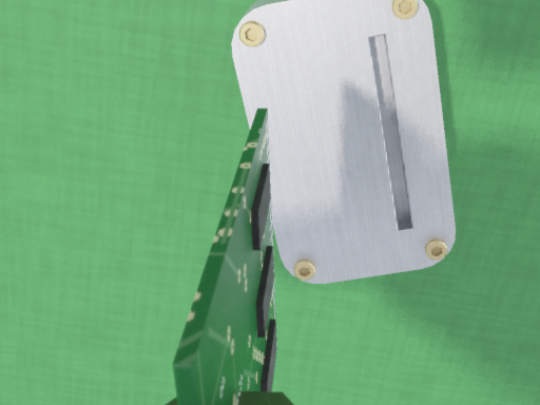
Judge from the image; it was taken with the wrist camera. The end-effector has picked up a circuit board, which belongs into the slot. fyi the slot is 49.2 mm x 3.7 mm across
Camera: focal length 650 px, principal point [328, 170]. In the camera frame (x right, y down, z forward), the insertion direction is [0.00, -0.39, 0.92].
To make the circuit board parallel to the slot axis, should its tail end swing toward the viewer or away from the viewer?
Toward
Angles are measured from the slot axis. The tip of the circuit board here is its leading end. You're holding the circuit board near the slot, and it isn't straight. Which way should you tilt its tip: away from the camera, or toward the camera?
away
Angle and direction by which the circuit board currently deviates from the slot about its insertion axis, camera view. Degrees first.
10° clockwise
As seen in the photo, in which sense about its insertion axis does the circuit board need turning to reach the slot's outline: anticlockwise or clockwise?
anticlockwise
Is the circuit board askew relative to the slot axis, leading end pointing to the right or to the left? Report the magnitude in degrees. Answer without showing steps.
Right, 1 degree
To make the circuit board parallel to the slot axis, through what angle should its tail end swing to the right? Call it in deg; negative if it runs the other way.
1
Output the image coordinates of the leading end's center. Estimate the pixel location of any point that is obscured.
[268, 237]
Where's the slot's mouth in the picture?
[392, 139]
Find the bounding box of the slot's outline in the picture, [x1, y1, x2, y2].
[368, 34, 412, 231]
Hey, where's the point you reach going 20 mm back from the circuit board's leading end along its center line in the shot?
[255, 308]
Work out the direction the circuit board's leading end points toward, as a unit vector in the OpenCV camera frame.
[0.01, -0.42, 0.91]
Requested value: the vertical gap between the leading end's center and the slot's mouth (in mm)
45.5 mm
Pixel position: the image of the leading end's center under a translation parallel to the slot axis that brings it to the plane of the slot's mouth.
[284, 144]
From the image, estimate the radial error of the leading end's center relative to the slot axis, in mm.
25.4 mm
